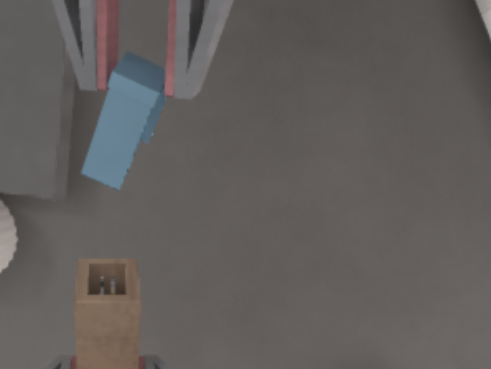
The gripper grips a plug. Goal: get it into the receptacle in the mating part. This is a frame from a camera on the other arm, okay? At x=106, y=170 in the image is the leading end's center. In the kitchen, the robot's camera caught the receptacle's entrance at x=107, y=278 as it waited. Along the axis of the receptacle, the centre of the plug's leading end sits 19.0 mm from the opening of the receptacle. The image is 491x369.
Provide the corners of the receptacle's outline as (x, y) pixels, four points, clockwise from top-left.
x=89, y=263, x=125, y=263, x=127, y=294, x=87, y=294

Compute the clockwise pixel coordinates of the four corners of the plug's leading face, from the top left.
x=95, y=150, x=130, y=166, x=118, y=191, x=80, y=174

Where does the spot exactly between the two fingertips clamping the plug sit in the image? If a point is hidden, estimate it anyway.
x=140, y=90

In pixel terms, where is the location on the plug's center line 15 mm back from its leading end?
x=140, y=76

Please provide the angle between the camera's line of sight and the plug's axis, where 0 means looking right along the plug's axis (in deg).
66°

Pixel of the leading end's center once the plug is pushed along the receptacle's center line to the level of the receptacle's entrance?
x=106, y=274

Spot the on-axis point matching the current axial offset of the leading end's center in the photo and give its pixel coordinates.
x=107, y=173

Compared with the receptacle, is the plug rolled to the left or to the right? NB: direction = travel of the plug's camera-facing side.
Left

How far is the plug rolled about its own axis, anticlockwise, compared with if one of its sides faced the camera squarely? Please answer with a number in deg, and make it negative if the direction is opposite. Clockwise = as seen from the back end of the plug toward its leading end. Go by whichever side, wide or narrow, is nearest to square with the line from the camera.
-3

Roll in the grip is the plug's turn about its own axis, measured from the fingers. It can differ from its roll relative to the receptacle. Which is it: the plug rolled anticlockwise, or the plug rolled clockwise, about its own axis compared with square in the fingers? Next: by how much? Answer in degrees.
Anticlockwise, 9°

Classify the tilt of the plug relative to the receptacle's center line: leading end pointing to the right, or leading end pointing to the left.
Left

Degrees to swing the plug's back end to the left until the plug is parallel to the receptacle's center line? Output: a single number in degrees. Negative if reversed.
+20

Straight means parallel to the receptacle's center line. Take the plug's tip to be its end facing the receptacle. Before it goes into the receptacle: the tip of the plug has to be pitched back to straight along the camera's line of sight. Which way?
Toward the lens

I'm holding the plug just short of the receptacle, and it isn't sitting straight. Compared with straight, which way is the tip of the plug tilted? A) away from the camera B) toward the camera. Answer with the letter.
A

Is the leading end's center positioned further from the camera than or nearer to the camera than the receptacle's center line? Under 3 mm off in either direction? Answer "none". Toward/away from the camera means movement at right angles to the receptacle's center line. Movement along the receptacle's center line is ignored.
none

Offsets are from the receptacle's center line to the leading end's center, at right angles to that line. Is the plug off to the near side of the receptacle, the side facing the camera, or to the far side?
far
